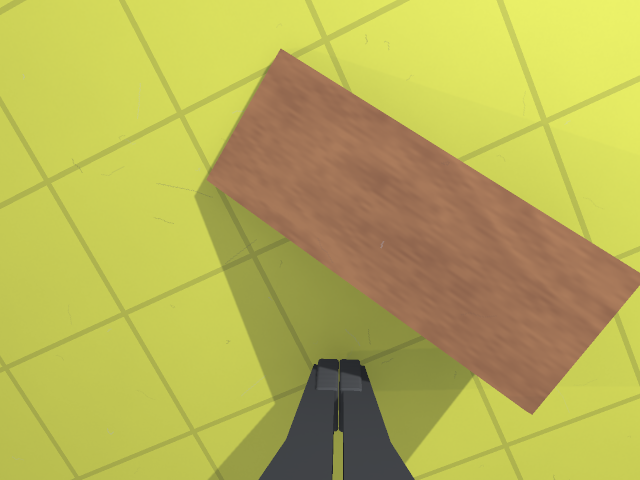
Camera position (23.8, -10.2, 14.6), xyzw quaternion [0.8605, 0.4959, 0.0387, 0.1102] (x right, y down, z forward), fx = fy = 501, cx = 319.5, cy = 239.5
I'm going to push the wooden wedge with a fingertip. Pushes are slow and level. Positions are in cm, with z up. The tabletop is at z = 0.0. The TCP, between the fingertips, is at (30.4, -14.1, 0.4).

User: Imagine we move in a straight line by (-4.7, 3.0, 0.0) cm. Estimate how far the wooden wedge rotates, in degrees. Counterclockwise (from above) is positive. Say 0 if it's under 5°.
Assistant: -29
